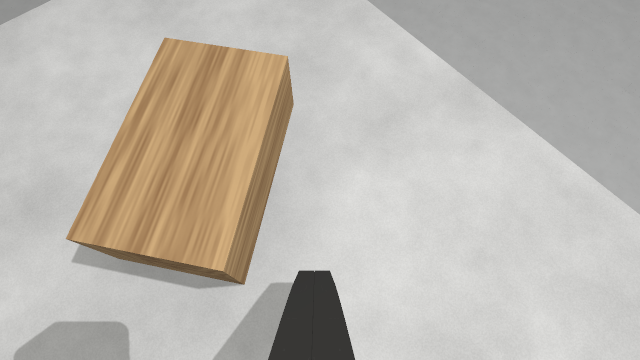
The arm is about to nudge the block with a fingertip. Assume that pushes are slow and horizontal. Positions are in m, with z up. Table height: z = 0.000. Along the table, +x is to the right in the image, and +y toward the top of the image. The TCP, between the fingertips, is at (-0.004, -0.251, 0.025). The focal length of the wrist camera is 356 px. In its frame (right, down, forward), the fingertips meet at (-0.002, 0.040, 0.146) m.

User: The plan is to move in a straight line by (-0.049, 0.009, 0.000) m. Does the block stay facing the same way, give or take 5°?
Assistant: No.
